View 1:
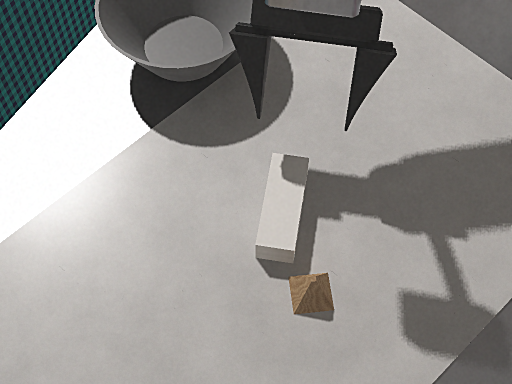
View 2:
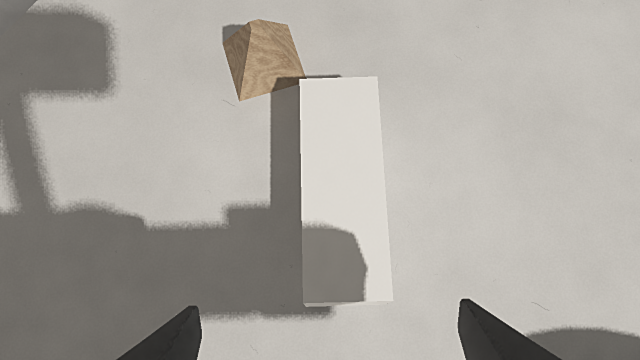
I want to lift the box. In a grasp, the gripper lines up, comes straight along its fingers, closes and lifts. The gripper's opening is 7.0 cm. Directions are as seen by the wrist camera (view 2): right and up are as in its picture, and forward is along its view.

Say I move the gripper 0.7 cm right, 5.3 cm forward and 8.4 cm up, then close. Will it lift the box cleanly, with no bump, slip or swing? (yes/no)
no

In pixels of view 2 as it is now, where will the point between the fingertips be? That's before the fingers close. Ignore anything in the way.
[345, 58]
